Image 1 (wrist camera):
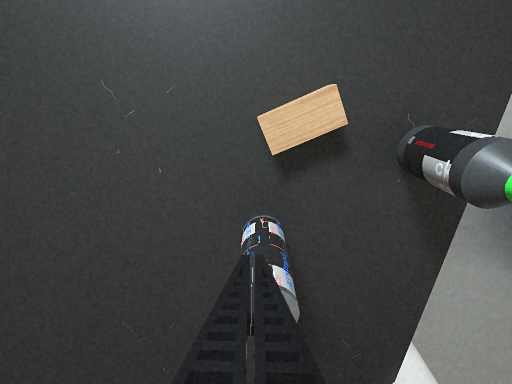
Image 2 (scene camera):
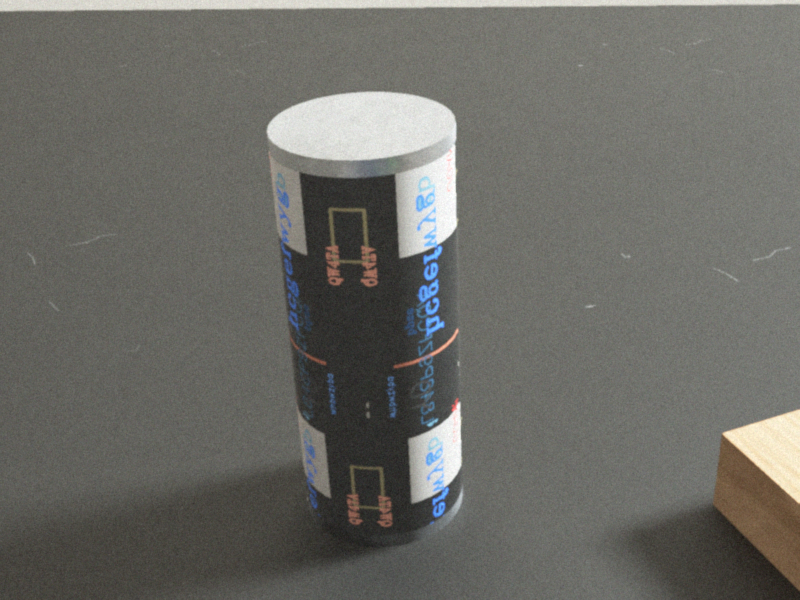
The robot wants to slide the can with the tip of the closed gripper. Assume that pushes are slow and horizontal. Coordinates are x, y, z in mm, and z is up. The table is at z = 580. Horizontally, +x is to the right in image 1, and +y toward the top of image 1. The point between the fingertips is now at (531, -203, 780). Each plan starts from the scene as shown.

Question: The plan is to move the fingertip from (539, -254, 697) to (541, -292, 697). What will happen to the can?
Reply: It starts to tip over.

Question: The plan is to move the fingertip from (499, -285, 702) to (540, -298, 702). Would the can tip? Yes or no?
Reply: Yes

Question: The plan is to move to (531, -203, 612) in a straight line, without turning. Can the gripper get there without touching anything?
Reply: Yes.

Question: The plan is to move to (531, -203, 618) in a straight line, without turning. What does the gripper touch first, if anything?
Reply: Nothing
